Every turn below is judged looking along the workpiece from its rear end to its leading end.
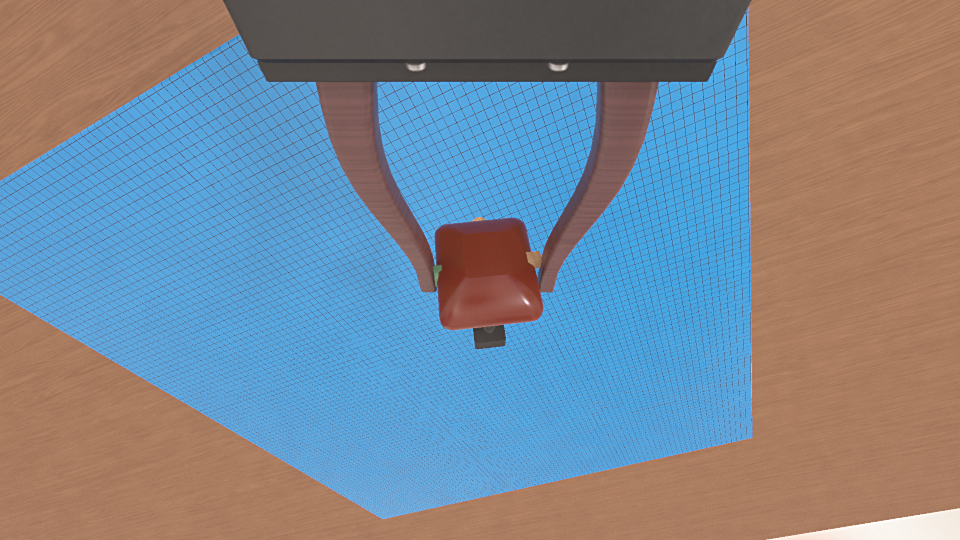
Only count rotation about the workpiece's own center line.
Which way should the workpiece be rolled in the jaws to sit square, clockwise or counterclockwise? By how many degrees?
Clockwise, 7 deg

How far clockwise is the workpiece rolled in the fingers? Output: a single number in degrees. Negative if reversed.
-7
